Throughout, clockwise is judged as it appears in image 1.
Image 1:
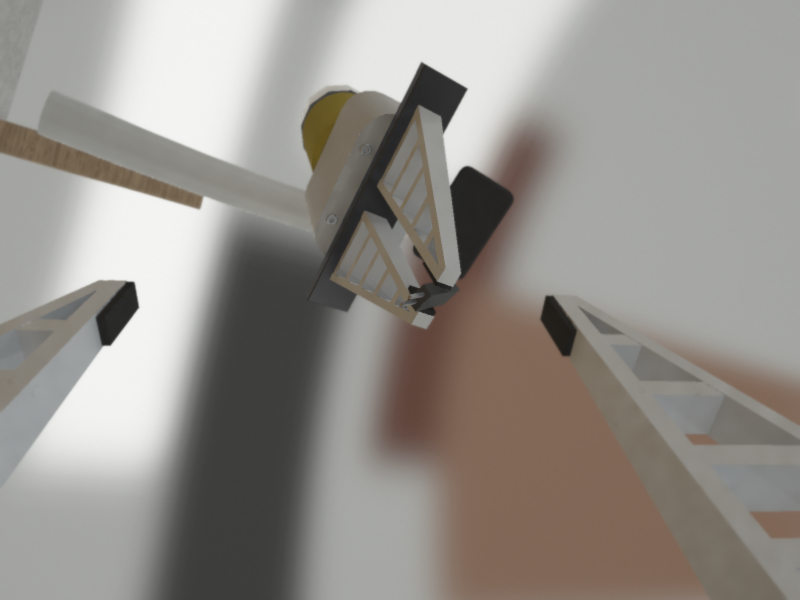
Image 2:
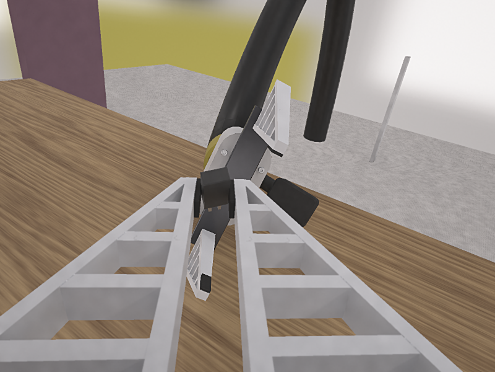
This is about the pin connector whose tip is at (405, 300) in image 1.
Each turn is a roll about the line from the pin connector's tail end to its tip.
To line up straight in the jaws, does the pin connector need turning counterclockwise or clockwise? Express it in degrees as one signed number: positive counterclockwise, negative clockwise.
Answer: +15
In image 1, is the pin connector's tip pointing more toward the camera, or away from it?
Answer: toward
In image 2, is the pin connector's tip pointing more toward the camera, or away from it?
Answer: away
